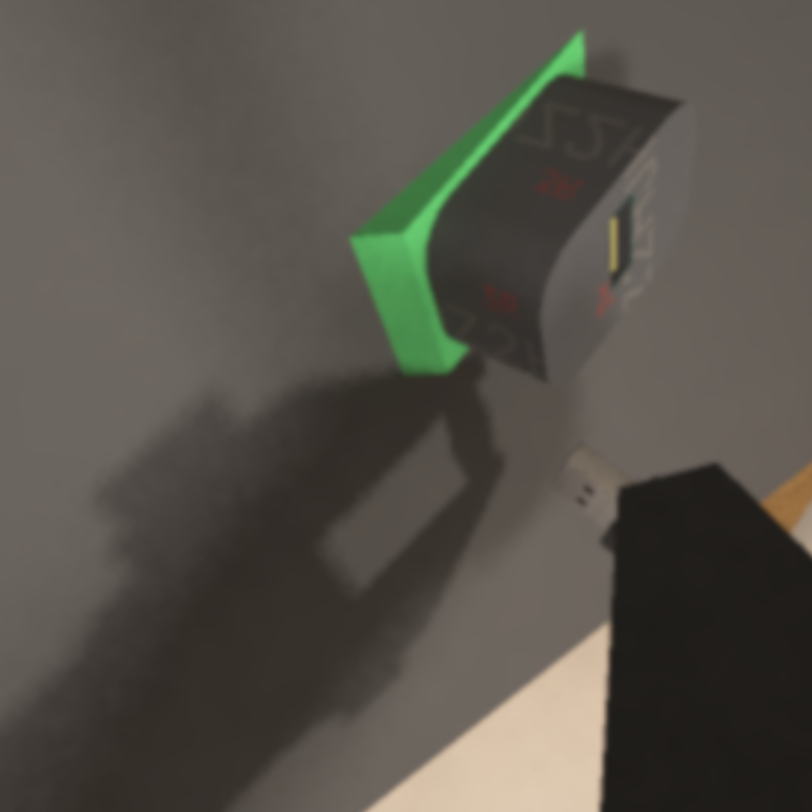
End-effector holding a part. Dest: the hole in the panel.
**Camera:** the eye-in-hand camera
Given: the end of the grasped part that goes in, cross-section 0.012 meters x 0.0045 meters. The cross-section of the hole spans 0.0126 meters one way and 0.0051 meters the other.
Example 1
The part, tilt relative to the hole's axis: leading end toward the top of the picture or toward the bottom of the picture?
up

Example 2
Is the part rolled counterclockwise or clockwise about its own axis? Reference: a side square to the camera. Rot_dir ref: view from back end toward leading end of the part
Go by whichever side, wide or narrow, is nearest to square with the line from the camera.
clockwise

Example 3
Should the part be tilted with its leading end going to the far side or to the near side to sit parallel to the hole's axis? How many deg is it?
12 degrees to the far side

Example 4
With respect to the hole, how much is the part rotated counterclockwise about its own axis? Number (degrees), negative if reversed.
-2

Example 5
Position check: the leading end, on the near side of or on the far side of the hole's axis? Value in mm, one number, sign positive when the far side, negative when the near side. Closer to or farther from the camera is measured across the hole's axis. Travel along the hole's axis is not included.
12.3

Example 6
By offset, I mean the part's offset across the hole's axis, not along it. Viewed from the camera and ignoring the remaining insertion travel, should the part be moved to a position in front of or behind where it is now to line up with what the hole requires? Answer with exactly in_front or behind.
in_front
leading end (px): (566, 465)
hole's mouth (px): (621, 243)
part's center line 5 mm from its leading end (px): (590, 483)
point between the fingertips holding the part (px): (675, 538)
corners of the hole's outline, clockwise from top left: (631, 194), (630, 263), (611, 287), (610, 220)
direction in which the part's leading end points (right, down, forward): [-0.75, -0.63, 0.19]
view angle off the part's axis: 85 degrees
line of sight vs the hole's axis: 68 degrees
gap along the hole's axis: 2.8 mm
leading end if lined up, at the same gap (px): (638, 249)
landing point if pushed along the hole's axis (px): (551, 458)
